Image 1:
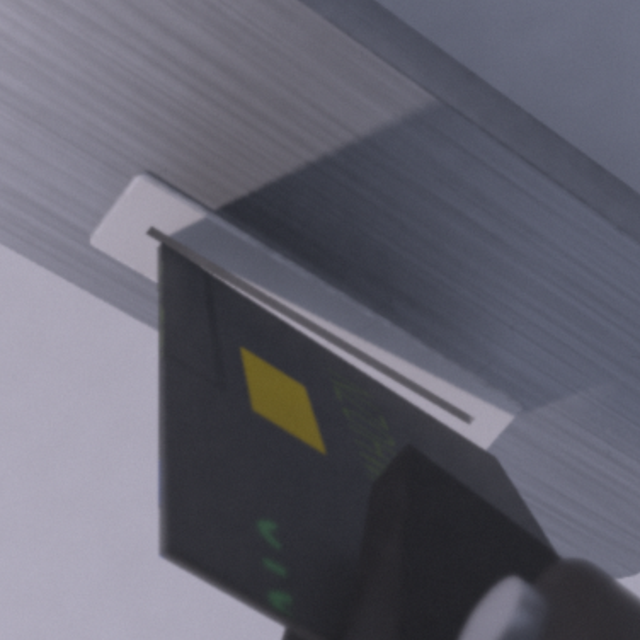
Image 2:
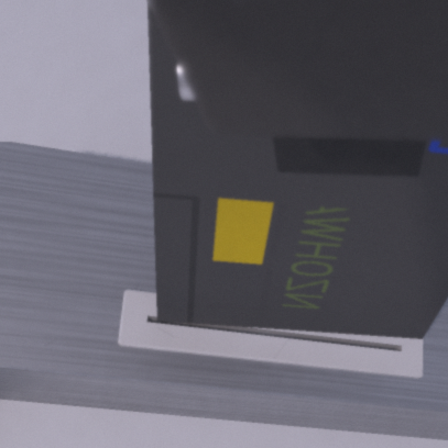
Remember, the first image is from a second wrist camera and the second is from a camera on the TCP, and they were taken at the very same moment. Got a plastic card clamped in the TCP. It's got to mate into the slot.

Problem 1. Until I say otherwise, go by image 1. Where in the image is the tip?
[333, 356]
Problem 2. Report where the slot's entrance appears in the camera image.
[320, 331]
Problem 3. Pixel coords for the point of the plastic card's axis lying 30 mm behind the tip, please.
[368, 440]
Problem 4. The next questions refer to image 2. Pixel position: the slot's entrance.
[278, 334]
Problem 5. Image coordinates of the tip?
[291, 328]
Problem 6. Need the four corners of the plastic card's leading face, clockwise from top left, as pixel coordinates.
[164, 317], [415, 335], [415, 339], [164, 321]
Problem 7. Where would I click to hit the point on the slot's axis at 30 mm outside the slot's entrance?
[319, 294]
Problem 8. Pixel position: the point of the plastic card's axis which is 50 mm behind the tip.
[331, 191]
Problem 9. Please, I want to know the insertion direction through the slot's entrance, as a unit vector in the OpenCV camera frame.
[-0.26, 0.31, 0.92]
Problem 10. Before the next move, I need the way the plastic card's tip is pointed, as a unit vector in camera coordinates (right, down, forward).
[-0.13, 0.48, 0.87]
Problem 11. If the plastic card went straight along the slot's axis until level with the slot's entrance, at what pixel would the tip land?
[285, 334]
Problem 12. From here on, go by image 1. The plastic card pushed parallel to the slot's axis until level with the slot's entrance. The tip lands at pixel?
[328, 336]
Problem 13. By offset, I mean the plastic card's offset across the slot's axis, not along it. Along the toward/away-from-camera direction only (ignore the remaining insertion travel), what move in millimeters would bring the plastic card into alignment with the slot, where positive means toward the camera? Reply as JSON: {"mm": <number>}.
{"mm": 1}
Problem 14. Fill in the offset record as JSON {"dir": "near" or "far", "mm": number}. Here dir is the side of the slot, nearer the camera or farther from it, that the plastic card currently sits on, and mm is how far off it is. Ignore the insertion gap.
{"dir": "far", "mm": 1}
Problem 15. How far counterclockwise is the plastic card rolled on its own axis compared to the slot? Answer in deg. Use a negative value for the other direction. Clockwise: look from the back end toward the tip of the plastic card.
0
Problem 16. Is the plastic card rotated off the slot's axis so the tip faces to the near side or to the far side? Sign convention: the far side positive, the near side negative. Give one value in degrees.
13
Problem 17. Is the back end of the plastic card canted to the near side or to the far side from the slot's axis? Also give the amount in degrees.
near side, 13 degrees
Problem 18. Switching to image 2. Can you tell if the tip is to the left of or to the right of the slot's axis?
right
